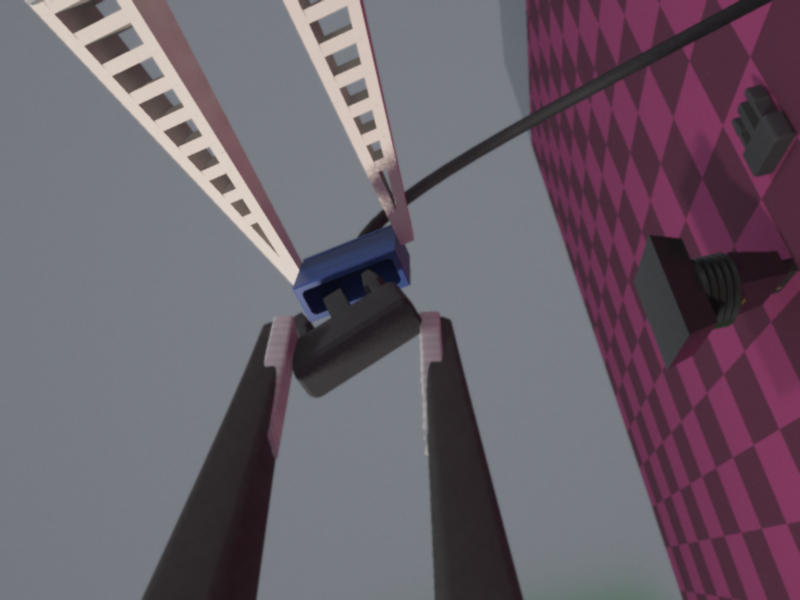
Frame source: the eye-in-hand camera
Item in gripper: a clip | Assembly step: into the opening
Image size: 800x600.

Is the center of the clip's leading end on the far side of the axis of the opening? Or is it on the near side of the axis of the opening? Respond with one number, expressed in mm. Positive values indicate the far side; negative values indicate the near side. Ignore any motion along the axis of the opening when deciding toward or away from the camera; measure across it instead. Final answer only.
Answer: 2.0
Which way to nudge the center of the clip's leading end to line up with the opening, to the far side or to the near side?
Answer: Near side
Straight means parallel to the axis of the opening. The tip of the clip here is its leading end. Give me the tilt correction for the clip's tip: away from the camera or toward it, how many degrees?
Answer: Toward the camera, 11°
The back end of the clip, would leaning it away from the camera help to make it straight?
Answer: Yes
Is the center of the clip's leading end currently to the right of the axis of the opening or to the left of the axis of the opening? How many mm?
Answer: 2.8 mm left
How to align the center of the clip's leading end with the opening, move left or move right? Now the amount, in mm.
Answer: 2.8 mm right
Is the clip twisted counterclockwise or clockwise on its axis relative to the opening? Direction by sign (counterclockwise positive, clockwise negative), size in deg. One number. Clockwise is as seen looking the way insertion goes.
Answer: 6
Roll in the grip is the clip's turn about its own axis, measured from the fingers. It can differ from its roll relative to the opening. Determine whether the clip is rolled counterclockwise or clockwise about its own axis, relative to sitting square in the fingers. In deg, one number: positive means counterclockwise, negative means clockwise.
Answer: 28
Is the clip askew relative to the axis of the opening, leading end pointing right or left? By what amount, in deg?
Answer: 13 degrees left
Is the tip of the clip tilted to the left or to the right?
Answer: The tip is tilted to the left.
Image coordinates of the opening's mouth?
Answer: [351, 287]
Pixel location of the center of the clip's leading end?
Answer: [338, 303]
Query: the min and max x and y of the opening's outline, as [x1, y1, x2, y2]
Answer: [300, 257, 402, 315]
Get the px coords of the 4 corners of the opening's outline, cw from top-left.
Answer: [300, 292], [391, 257], [402, 282], [313, 315]
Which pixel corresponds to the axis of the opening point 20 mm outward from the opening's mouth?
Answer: [345, 320]
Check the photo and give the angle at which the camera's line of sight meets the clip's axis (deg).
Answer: 21
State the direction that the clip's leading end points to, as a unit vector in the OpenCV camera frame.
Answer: [-0.25, -0.32, 0.92]
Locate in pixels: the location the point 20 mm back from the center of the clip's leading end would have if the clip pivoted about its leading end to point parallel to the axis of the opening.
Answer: [330, 339]
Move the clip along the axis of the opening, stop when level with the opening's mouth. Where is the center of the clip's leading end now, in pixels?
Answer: [340, 291]
